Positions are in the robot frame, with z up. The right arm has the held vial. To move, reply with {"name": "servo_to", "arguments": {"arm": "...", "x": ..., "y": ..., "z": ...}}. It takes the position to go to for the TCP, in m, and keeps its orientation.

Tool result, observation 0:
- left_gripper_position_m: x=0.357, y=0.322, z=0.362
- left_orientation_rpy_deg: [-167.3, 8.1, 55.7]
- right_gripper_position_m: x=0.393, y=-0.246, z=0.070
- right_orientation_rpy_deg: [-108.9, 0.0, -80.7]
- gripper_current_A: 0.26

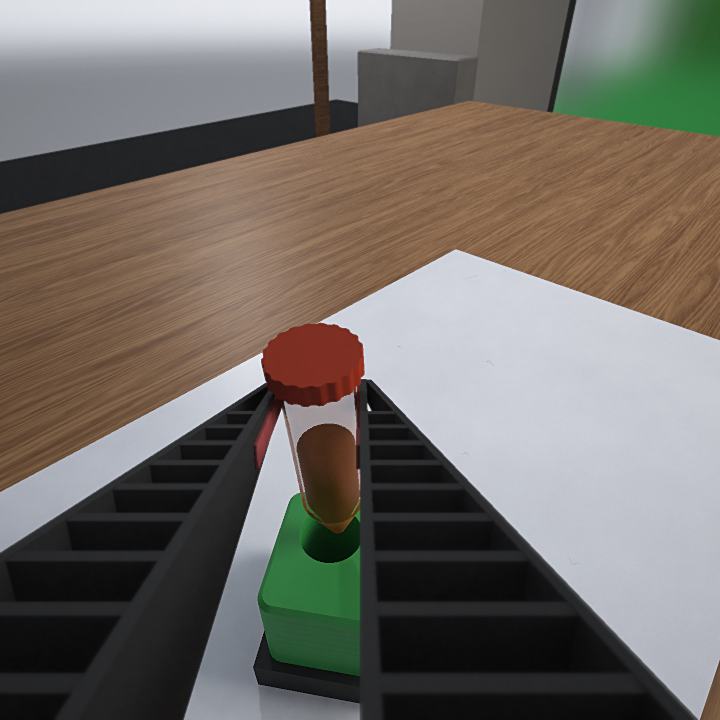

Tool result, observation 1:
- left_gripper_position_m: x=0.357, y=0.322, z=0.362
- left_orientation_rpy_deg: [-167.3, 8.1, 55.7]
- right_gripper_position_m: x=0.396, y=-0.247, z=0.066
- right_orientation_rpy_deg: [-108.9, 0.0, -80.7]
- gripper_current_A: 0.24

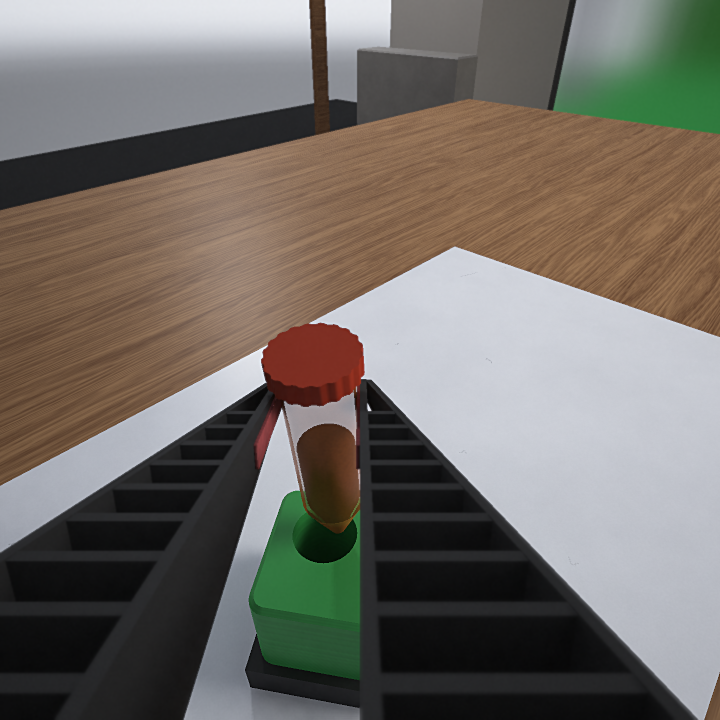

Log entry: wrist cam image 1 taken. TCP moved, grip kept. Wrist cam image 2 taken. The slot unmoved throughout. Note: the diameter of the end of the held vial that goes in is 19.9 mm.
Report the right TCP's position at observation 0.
x=0.393, y=-0.246, z=0.070
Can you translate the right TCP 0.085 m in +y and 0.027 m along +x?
{"name": "servo_to", "arguments": {"arm": "right", "x": 0.423, "y": -0.162, "z": 0.066}}
